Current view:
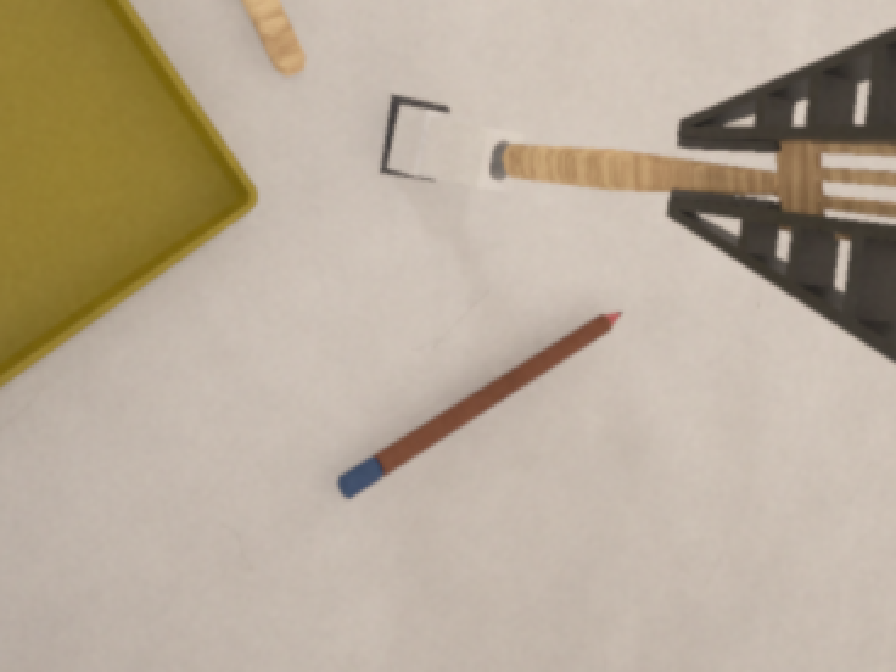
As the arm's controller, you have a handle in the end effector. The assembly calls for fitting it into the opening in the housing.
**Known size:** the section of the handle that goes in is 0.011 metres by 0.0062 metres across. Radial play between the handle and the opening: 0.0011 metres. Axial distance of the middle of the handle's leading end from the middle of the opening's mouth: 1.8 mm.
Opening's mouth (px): [501, 160]
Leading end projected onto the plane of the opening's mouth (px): [505, 159]
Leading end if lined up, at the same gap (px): [504, 161]
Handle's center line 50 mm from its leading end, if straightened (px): [614, 186]
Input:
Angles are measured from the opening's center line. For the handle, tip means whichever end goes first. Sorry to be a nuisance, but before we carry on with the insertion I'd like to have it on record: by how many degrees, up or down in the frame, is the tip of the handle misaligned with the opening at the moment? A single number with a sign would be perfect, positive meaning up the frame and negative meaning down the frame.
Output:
-4°
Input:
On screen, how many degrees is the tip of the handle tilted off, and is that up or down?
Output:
4°, down
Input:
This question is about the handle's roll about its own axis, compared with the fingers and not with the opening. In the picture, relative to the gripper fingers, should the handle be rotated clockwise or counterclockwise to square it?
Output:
It should be rotated clockwise.
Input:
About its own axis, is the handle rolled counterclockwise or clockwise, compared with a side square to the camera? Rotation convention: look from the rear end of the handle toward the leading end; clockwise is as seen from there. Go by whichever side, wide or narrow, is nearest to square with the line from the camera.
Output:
Counterclockwise
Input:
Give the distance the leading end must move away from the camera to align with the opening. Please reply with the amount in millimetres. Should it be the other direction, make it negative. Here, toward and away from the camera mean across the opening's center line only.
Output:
-1
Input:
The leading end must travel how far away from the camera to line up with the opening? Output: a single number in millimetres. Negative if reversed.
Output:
-1
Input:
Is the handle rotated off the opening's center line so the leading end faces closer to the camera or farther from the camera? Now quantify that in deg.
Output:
Farther, 8°
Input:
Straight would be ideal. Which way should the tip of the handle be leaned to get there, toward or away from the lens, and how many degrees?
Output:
Toward the lens, 8°
